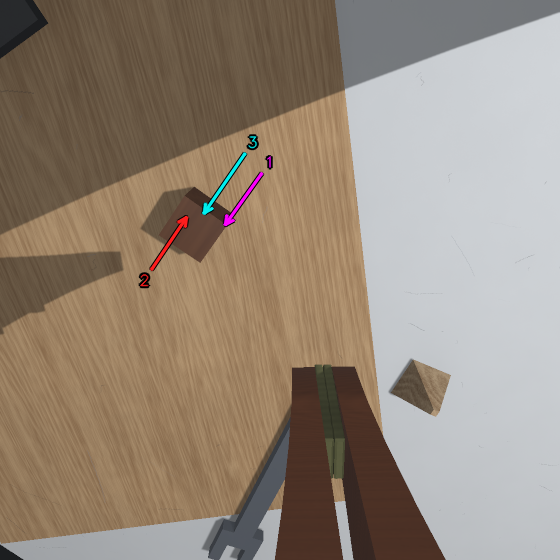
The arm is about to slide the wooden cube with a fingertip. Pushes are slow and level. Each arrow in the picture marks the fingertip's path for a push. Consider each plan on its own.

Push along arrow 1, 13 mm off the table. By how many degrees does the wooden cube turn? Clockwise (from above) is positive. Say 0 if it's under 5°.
32

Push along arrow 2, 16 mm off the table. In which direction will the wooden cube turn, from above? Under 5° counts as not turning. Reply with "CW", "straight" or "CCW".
CW

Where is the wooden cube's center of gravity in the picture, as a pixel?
[197, 223]
